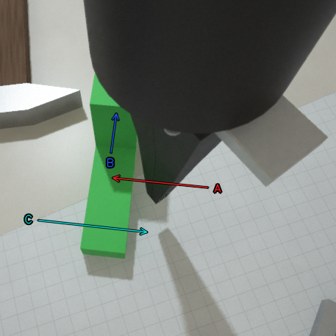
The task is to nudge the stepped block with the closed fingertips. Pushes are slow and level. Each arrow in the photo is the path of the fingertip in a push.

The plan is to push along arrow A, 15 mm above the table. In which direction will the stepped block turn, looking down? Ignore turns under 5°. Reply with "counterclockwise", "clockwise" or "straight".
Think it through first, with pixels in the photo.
The push goes from (207, 187) to (113, 177).
In the photo, it goes mostly left.
The center of mass is at (114, 156). Projected to the push's height, it's at (114, 161).
The push's line passes below the center of mass.
Pushing left, below the center of mass, turns it clockwise.
Answer: clockwise
